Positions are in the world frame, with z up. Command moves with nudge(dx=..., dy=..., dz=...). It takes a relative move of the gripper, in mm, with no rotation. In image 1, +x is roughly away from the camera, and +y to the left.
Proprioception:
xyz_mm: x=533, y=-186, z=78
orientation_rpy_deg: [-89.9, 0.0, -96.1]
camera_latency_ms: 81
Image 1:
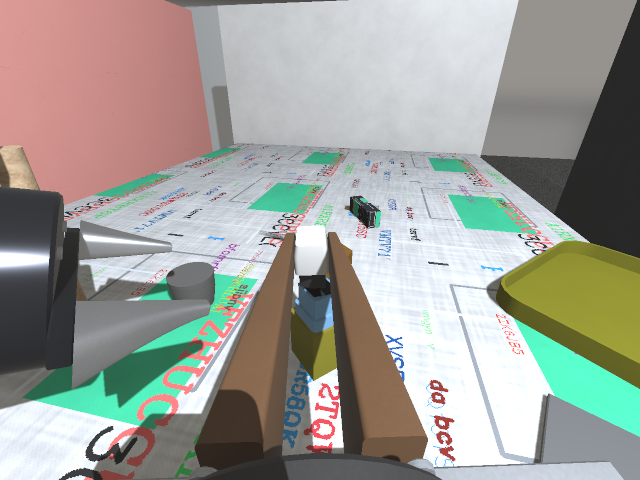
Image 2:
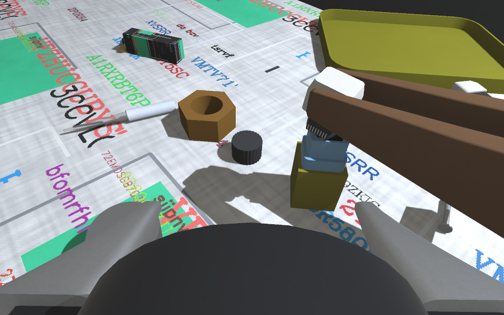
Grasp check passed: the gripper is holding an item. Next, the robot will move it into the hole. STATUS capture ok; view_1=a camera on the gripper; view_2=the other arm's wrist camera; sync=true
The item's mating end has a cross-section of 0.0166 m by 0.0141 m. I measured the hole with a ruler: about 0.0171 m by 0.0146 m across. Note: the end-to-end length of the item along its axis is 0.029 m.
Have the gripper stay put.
nudge(dx=0, dy=0, dz=0)
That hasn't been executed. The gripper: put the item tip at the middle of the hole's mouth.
nudge(dx=-4, dy=-3, dz=-3)
